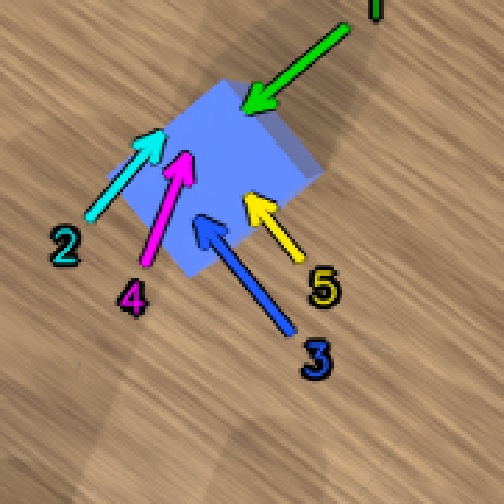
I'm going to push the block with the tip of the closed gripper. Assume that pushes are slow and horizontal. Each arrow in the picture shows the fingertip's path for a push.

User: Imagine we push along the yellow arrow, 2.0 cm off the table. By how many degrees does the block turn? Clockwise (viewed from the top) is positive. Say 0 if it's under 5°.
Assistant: 0
